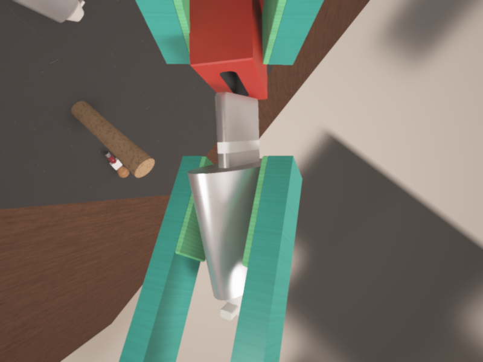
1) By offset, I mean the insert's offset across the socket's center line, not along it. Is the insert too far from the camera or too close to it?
Too far from the camera, by 5.9 mm.

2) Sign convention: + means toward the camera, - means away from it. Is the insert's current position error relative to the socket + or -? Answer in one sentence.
The error is -.

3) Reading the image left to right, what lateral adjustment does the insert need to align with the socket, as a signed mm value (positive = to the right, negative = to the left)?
-0.8 mm

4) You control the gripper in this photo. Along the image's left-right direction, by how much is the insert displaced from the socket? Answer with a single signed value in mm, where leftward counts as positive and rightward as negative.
-0.8 mm

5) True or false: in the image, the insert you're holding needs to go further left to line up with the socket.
True

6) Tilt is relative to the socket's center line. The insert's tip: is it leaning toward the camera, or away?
toward

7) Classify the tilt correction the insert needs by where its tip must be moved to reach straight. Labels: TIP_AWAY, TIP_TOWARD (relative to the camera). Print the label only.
TIP_AWAY
